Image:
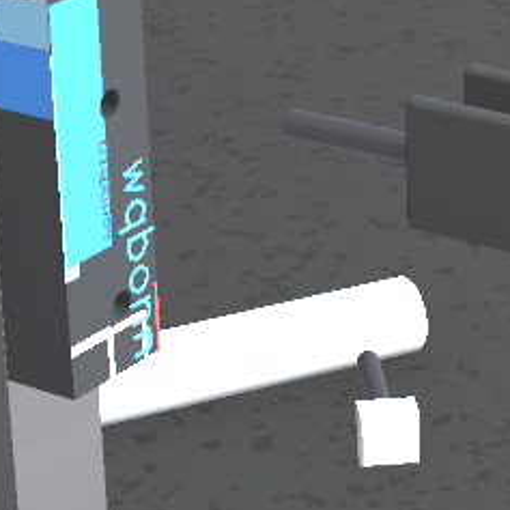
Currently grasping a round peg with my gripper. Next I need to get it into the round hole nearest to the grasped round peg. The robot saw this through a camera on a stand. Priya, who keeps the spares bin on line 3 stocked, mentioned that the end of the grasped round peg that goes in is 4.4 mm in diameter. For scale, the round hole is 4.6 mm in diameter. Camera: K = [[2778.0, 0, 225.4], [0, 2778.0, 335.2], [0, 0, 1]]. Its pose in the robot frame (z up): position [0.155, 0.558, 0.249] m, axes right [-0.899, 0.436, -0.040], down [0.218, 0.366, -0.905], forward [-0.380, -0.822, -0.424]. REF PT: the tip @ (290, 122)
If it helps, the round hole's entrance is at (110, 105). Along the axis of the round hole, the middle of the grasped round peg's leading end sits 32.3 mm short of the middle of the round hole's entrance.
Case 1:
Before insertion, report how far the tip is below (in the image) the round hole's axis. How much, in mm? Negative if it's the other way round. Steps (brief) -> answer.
Tip at (290, 122), round hole at (110, 105)
Gap along the axis ≈ 32.3 mm
Pushed straight in, it lands at (123, 85)
Its miss has a component of 21.7 px up in the image
Scale that way ≈ 6.39 px/mm
Offset = 21.7 / 6.39 = 3.4 mm
=> -3.4

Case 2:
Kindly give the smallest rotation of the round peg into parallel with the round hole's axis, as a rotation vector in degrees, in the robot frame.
[0, 0, -1]

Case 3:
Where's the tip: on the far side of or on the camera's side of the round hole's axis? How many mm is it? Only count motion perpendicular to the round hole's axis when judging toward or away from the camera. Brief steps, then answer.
Tip at (290, 122), round hole at (110, 105)
Gap along the axis ≈ 32.3 mm
Pushed straight in, it lands at (123, 85)
Its miss has a component of 8.4 px away from the camera
Scale that way ≈ 3.85 px/mm
Offset = 8.4 / 3.85 = 2.2 mm
=> far side, 2.2 mm

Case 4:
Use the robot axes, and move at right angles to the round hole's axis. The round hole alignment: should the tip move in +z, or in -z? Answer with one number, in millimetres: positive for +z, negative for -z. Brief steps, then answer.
Move down in the image ≈ 3.4 mm, along [0.38, 0.20, -0.90]
Move away from the camera ≈ -2.2 mm, along [-0.80, -0.42, -0.43]
z: 3.4 × -0.9 + -2.2 × -0.43 = -2.1 mm
=> -2.1

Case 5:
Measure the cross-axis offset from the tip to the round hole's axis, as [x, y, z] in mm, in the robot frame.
[3.1, 1.6, -2.1]

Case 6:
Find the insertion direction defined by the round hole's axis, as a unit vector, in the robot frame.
[0.46, -0.89, 0.00]

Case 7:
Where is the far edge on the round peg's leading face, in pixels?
(298, 124)

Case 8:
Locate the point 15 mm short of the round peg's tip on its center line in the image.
(374, 140)

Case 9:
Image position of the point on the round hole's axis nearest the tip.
(277, 143)

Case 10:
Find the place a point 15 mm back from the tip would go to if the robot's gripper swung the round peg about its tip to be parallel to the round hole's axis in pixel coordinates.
(373, 141)
